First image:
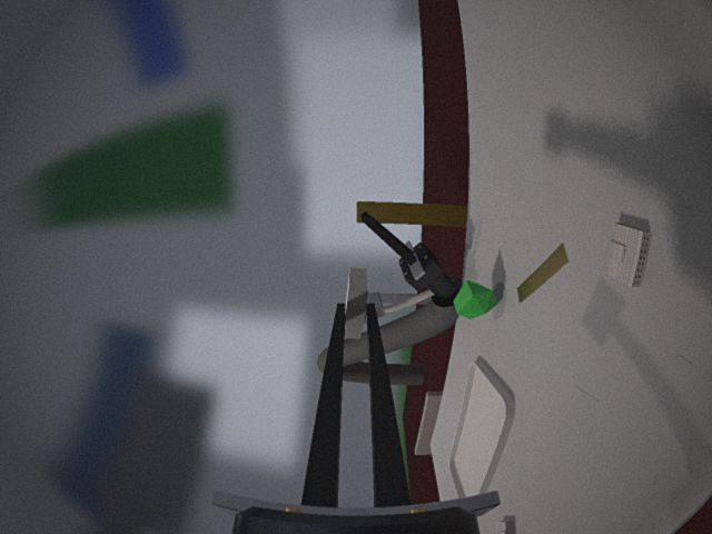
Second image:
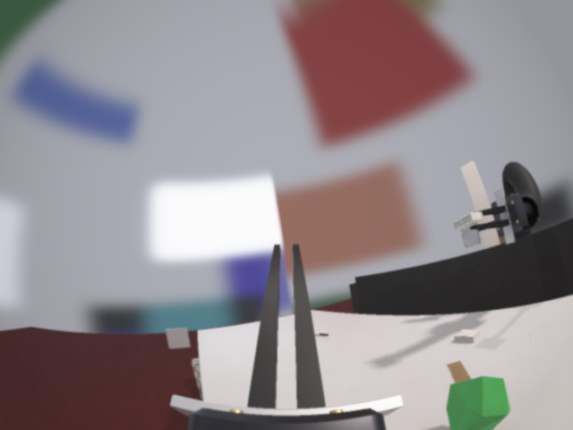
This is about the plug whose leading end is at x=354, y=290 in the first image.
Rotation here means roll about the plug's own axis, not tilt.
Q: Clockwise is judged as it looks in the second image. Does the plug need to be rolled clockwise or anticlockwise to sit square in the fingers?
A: clockwise
